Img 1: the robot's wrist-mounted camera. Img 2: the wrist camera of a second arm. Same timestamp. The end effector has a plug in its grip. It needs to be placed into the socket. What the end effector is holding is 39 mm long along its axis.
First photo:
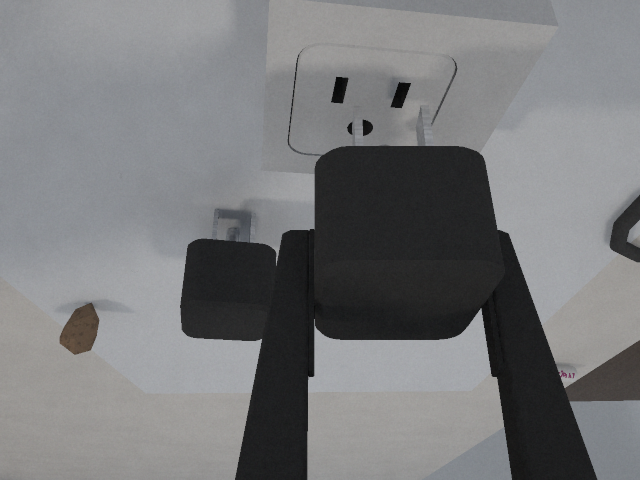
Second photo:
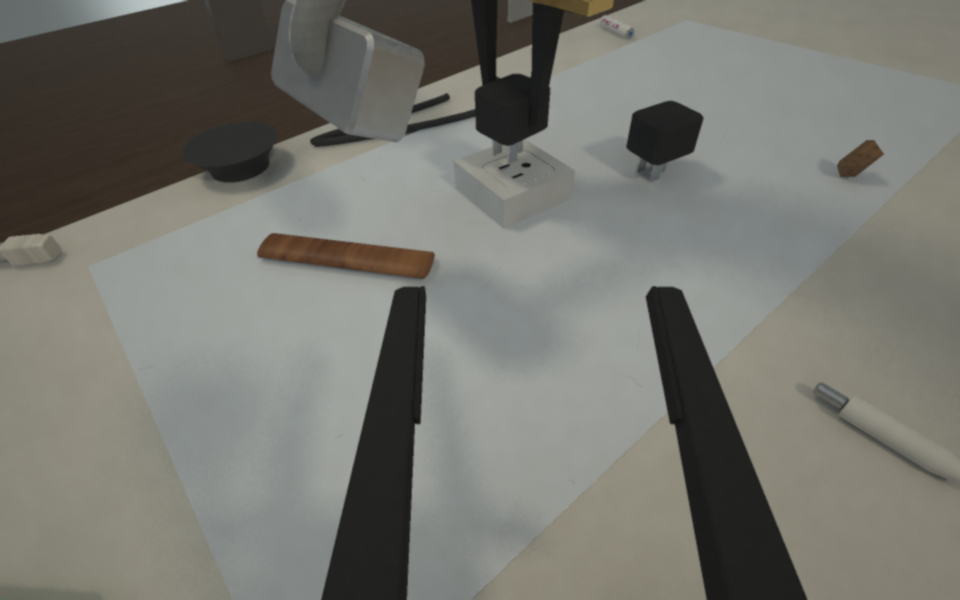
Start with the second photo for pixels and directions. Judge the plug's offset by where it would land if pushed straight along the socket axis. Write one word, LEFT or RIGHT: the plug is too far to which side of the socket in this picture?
LEFT

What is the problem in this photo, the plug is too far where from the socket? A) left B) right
A

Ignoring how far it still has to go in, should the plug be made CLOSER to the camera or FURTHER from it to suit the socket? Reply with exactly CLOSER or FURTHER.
CLOSER

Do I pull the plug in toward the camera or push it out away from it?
Pull it in toward the camera, 1 mm.

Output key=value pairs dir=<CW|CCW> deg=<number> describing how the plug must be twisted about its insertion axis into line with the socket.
dir=CW deg=7

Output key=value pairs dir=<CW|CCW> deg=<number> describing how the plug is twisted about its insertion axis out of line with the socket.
dir=CCW deg=7

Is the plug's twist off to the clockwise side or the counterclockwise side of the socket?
counterclockwise
